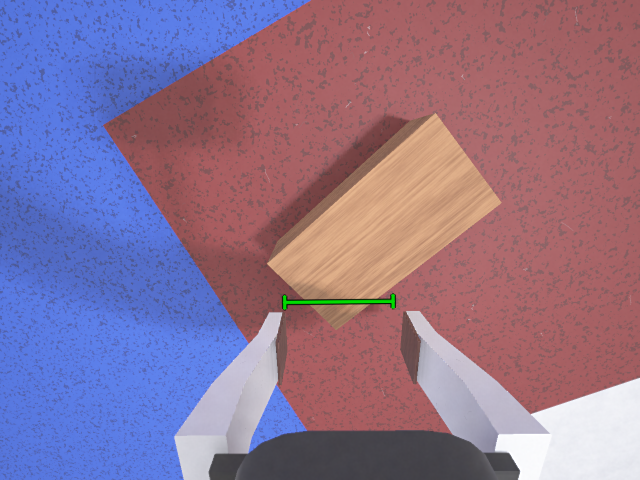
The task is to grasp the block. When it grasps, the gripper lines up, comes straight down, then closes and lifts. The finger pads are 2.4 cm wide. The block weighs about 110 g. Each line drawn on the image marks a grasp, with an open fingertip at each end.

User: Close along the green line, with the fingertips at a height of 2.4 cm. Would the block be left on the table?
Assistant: Yes
